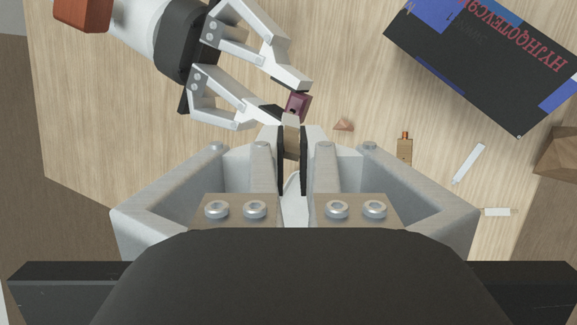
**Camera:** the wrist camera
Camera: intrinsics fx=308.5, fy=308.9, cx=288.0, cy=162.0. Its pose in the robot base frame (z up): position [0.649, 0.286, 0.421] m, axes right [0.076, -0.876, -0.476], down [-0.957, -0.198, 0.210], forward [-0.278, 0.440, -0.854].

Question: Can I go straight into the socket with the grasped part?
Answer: Not yet. Swing the grasped part's tail end 14° toward the top of the picture and 14° away from the viewer, pivoting on its leading end. Twist it 4° clockwise, as seen from its tail end. Shift the grasped part 0.7 mm toward the top of the picture and 1.5 mm away from the viewer. Then push it straight in.
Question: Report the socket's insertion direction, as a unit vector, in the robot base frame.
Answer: [0.03, 0.19, -0.98]
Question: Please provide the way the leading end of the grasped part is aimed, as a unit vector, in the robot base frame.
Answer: [0.14, 0.48, -0.86]
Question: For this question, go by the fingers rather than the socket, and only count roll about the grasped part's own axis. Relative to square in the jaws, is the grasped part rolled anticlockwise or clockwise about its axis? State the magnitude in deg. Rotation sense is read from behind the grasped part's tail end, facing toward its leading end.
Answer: Unclear from this view: probably between 31° clockwise and 10° anticlockwise. A closer look or another angle would help.
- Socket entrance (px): x=292, y=111
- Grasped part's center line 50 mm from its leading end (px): x=291, y=140
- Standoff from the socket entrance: 10.7 mm
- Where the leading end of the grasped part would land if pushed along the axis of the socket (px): x=295, y=111
